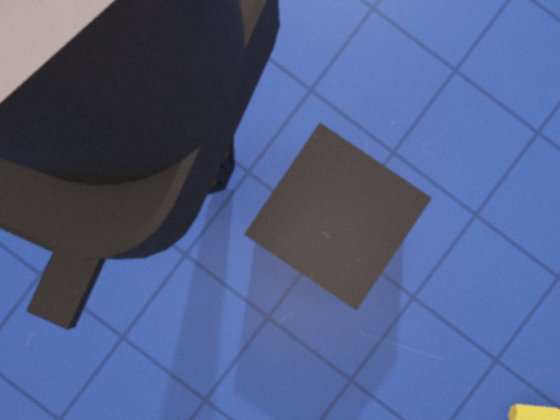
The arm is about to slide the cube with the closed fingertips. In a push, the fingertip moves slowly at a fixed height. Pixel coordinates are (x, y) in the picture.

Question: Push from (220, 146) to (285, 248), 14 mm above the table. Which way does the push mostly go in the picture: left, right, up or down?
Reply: down

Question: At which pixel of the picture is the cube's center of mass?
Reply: (333, 221)

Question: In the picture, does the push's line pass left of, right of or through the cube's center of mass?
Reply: Left of it

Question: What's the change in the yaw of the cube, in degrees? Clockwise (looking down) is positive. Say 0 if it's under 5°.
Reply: -23
